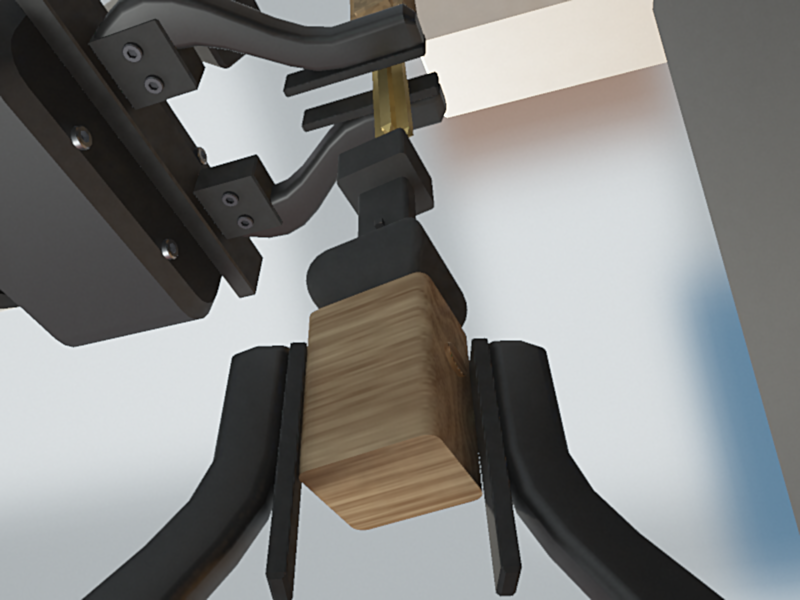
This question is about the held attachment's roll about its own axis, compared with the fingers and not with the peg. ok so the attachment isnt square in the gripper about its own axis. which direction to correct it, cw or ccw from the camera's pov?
cw

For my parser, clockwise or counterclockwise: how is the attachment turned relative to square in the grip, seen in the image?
counterclockwise

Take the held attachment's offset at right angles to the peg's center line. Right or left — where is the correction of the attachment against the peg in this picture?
Right

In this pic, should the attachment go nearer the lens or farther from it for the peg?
Farther

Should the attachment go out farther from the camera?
Yes

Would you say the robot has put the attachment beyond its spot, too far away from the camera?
No
